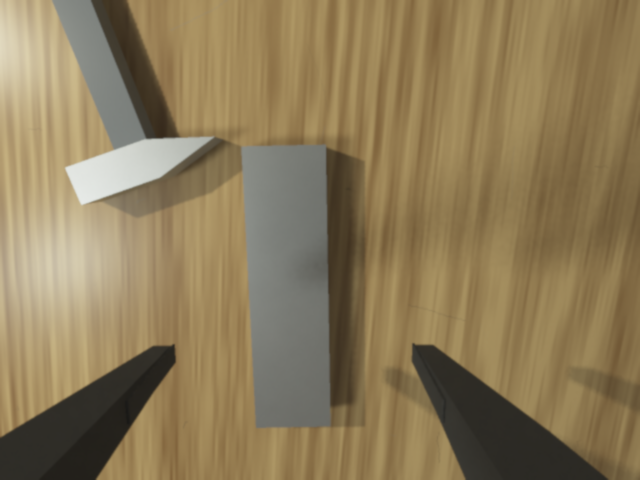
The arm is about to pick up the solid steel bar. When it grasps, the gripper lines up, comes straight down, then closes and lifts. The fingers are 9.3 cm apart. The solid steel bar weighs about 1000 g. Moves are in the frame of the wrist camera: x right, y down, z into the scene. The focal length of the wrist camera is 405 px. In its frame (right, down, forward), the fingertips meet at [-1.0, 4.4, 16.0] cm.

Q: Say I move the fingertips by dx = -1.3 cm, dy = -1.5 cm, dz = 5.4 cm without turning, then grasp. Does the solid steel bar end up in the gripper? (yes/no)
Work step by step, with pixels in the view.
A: Open fingertips: [188, 295] and [364, 294]
Their height above the table: 2.7 cm
Way in: clear.
Between the pads: nothing. They close 0.8 cm short of it.
Answer: no

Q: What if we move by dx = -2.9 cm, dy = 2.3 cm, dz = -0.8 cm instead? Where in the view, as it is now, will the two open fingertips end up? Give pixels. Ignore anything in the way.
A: [91, 421] and [340, 420]

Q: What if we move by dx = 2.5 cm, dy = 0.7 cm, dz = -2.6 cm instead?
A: [222, 396] and [504, 395]

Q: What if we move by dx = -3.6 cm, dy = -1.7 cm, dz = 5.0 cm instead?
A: [140, 292] and [320, 292]

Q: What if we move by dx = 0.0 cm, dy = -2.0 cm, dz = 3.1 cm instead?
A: [199, 292] and [396, 291]

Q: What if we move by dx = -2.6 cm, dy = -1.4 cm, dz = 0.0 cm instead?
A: [110, 318] and [346, 317]

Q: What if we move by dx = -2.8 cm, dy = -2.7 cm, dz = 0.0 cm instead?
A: [104, 284] and [340, 283]

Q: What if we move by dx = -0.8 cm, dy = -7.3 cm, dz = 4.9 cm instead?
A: [195, 184] and [375, 184]

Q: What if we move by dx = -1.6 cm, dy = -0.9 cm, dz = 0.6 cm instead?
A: [141, 325] and [369, 325]
